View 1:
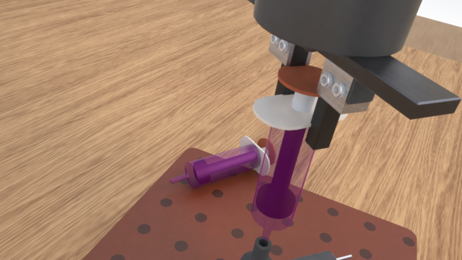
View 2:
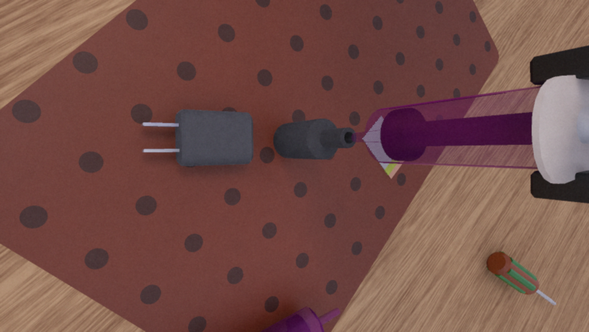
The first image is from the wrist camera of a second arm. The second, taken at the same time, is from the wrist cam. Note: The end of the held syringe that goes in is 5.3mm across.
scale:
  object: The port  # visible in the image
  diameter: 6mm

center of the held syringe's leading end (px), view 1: (265, 237)
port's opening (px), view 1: (263, 242)
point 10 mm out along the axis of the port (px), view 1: (266, 231)
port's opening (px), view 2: (349, 137)
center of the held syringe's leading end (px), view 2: (354, 137)
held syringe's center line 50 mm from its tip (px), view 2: (447, 132)
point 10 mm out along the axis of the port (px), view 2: (362, 137)
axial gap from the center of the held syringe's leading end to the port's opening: 4.4 mm
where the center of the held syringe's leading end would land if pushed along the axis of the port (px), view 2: (348, 137)
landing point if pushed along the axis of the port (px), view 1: (263, 242)
